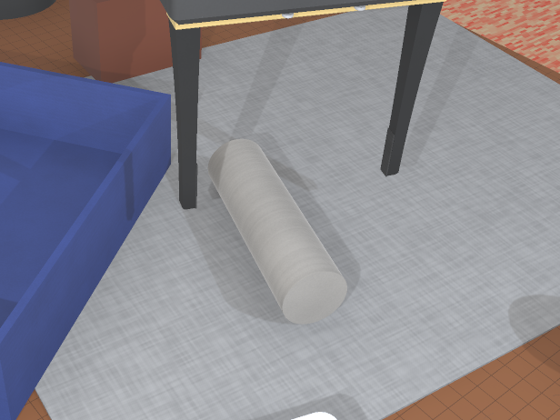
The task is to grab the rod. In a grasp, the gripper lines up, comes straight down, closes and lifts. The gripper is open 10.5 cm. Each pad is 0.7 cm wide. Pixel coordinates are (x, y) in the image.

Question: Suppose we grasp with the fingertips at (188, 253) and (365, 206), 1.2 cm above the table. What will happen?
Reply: It's held firmly, and lifts cleanly.
